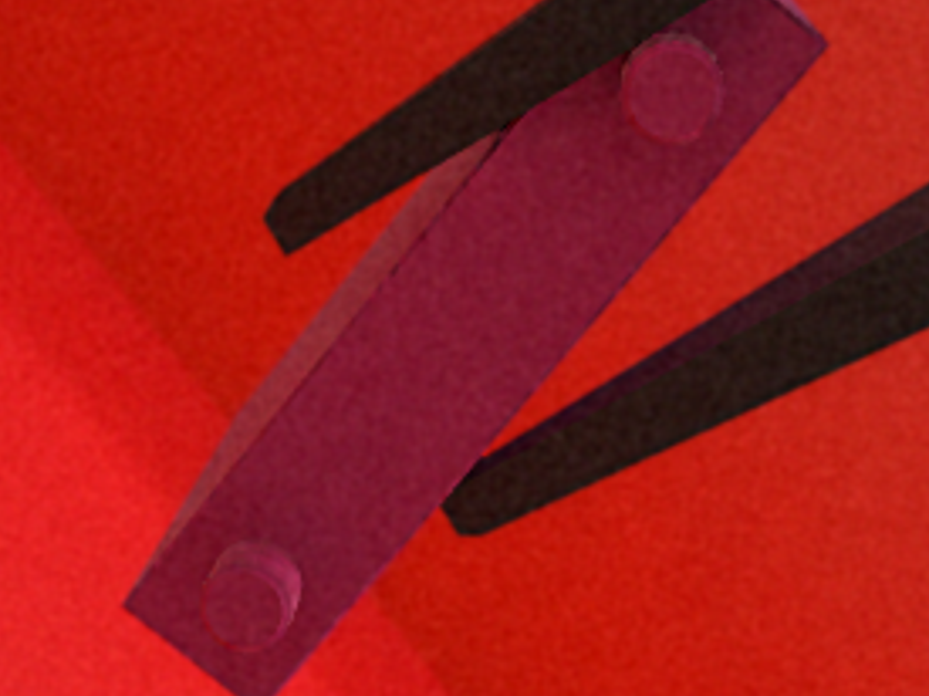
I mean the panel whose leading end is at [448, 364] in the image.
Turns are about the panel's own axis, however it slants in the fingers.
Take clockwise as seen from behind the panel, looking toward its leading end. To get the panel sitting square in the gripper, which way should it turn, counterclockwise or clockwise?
Counterclockwise
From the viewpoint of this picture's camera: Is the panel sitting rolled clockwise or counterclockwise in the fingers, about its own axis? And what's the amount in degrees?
Counterclockwise, 19°
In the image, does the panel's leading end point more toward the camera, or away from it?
Toward
